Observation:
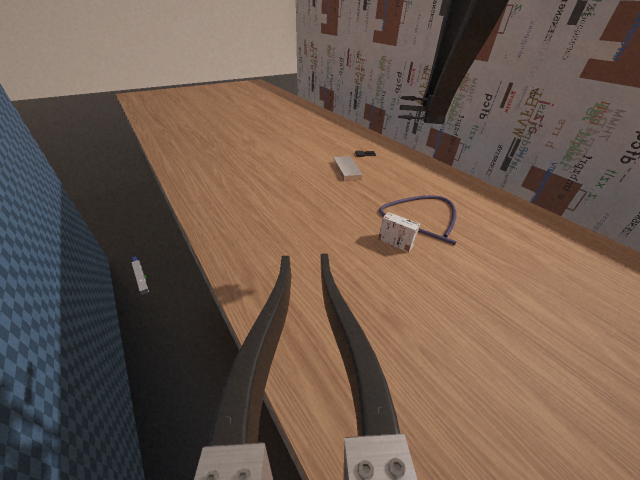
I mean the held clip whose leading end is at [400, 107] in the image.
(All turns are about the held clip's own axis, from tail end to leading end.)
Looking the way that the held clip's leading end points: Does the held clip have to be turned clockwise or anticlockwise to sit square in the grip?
Anticlockwise
